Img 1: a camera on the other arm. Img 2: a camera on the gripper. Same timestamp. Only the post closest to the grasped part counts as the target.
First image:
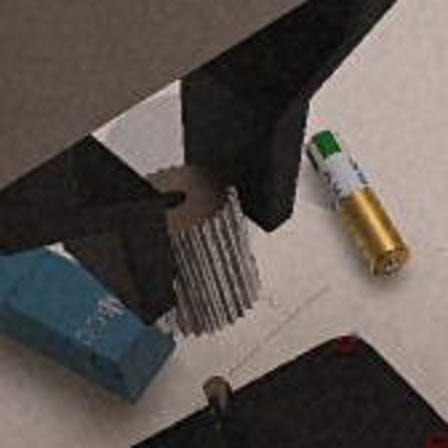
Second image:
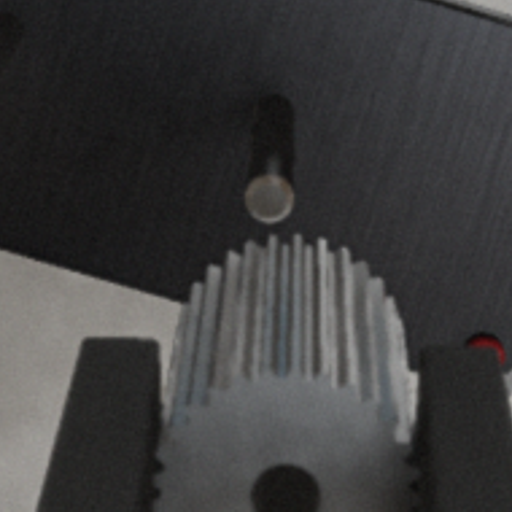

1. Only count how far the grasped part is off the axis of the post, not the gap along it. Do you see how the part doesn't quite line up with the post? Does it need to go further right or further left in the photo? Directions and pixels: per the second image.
It needs to go further left.
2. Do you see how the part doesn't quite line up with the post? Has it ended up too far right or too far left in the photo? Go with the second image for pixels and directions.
It's ended up too far right.
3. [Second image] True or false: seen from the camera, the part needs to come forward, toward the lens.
True
